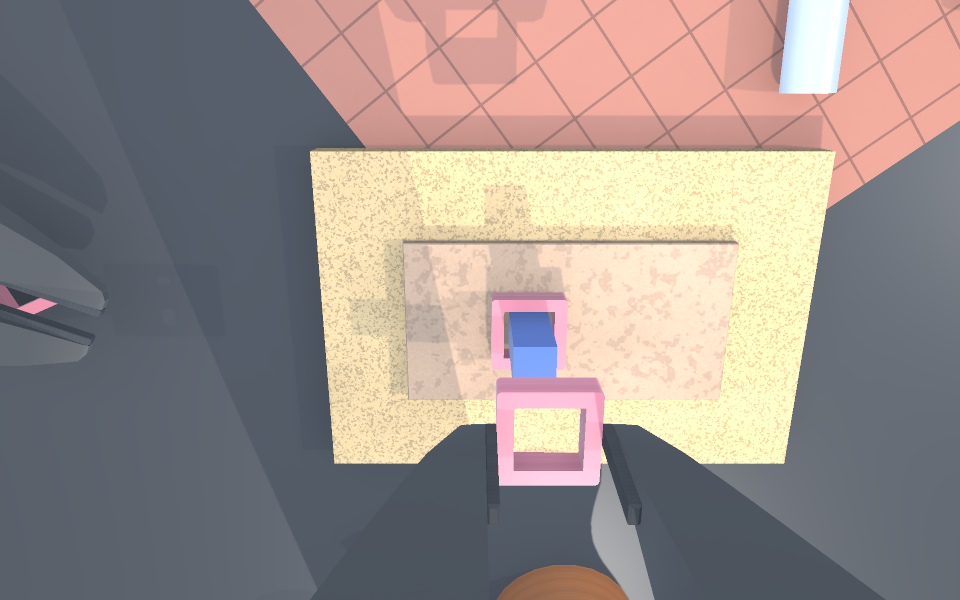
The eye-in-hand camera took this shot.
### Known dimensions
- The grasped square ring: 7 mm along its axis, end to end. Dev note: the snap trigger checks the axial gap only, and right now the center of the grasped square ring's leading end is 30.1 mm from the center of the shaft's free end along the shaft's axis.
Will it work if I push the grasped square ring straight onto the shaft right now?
Yes. It's lined up and straight, so guide it straight on.
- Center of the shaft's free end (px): (535, 366)
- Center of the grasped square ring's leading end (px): (546, 422)
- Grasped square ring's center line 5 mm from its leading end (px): (548, 434)
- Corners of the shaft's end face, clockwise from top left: (513, 346), (557, 346), (556, 386), (512, 386)
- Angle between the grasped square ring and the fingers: 0.5 degrees
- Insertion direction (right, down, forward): [0.00, -0.32, 0.95]
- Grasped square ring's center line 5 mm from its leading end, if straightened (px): (548, 434)
